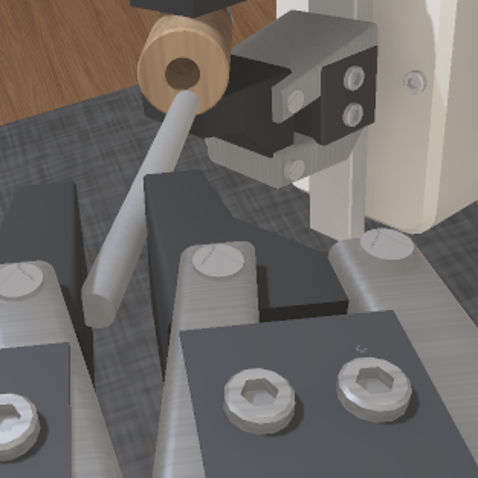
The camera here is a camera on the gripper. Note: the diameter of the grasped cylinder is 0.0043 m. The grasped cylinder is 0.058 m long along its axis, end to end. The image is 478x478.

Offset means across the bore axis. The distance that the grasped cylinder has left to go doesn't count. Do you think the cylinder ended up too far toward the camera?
No

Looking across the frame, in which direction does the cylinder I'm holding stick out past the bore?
To the right.

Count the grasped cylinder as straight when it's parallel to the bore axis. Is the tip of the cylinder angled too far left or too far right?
Too far right

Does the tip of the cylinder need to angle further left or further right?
Further left
